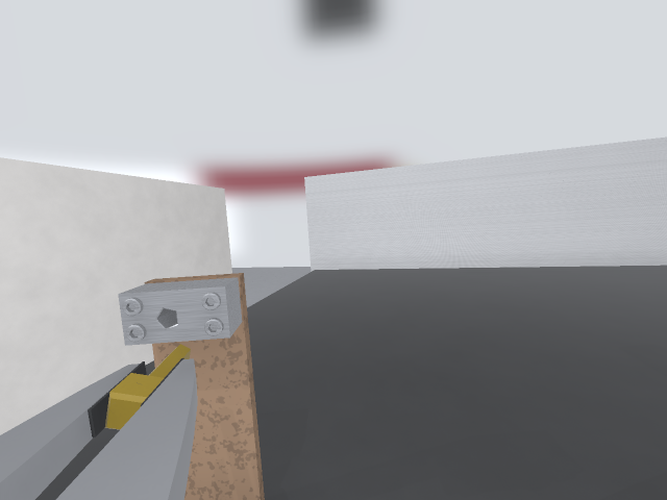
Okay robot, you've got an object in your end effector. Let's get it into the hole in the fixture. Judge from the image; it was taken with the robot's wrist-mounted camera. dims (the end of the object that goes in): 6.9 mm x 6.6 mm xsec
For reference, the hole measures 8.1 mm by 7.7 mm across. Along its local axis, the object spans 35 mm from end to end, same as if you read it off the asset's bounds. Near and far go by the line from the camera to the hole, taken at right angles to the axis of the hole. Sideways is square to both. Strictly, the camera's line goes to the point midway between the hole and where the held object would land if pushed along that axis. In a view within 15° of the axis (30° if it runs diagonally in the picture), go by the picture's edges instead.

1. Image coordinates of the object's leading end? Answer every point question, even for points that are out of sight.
(182,352)
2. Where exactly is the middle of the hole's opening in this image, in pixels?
(167,318)
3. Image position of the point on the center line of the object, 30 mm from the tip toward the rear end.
(135,403)
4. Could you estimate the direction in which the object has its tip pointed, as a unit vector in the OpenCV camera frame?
[-0.07, -0.11, 0.99]
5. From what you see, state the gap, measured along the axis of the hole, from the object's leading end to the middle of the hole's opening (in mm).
5 mm
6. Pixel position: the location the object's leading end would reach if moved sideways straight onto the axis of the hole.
(160,323)
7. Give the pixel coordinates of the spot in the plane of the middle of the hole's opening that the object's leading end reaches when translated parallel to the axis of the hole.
(188,346)
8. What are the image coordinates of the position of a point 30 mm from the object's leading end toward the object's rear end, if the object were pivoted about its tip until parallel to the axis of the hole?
(131,401)
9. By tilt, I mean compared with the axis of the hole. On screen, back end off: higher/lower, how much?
Lower, 2.1°
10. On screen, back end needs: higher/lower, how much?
Higher, 2.1°
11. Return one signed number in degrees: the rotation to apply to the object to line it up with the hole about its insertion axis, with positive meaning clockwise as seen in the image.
-15.4
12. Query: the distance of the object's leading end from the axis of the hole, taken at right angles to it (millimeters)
14 mm
